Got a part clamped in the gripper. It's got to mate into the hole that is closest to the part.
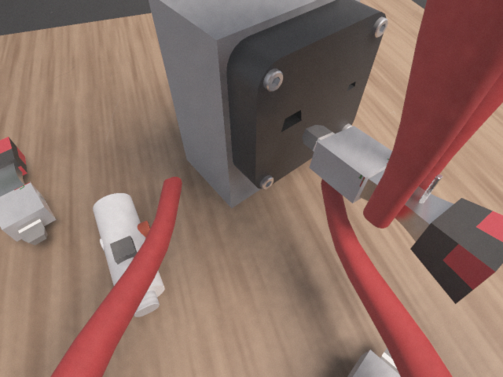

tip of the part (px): (309, 130)
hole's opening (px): (292, 120)
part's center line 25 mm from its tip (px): (367, 172)
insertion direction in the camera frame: [-0.63, -0.62, 0.47]
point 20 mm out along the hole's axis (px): (333, 152)
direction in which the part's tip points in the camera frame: [-0.60, -0.61, 0.52]
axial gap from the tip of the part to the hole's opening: 8.8 mm
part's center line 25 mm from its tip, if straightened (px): (367, 174)
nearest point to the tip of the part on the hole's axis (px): (309, 133)
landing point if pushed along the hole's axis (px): (292, 117)
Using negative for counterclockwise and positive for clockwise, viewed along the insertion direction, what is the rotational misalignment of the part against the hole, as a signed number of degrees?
+10°
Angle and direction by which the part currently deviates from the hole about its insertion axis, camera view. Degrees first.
10° clockwise
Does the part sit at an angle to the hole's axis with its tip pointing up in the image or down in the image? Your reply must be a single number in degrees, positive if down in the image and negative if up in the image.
1
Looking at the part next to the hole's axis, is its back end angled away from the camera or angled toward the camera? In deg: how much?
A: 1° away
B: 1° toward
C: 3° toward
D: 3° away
C
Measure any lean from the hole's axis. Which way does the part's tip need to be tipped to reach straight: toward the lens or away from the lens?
Toward the lens, by 3°.
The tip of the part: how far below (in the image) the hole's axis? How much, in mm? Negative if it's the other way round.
-0.8
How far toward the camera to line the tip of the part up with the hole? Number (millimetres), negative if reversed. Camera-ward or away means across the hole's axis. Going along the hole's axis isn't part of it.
-1.4
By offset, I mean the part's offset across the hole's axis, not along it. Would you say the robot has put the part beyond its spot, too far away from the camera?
No
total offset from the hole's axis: 1.6 mm
